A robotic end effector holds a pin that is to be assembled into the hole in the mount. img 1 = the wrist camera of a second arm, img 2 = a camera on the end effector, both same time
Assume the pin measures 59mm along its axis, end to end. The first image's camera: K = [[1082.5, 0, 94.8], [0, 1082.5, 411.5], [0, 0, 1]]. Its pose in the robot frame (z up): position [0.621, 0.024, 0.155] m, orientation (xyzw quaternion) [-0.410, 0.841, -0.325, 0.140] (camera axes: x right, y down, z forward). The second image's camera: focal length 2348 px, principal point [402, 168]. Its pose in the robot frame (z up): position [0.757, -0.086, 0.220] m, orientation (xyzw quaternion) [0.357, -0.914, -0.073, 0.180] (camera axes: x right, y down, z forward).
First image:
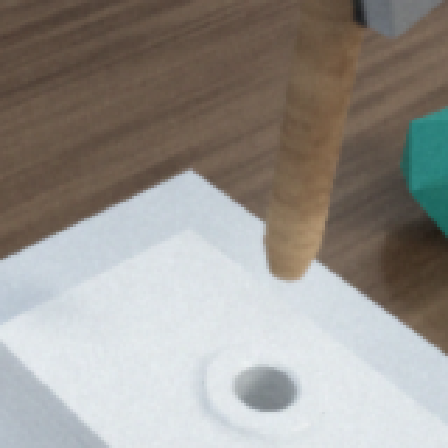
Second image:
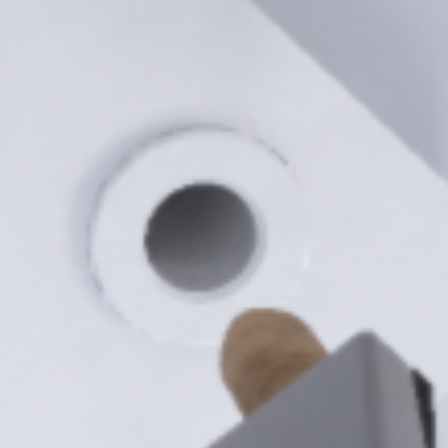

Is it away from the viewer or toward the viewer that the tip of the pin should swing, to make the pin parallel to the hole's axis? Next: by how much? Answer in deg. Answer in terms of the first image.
1 degree away
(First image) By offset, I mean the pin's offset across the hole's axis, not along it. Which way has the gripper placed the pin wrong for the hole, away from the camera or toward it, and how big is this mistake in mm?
Toward the camera, 0.6 mm.
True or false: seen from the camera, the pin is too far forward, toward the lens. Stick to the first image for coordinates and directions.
True
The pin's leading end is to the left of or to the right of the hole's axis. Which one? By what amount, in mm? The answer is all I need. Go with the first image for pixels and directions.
0.5 mm left
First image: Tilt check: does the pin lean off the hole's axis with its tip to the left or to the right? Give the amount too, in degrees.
2 degrees right
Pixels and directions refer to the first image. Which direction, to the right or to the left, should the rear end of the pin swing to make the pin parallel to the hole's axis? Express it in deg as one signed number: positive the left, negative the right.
-2
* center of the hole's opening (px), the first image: [265, 384]
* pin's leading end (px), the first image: [287, 268]
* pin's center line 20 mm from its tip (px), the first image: [309, 141]
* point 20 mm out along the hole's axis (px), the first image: [286, 286]
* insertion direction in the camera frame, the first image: [-0.03, 0.66, 0.75]
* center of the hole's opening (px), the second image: [202, 240]
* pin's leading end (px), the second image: [257, 340]
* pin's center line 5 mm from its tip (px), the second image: [271, 361]
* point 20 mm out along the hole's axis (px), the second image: [254, 317]
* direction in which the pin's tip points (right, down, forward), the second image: [-0.25, -0.24, 0.94]
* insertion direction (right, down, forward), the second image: [-0.28, -0.26, 0.92]
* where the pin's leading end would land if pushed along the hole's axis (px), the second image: [195, 247]
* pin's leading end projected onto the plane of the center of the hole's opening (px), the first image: [261, 387]
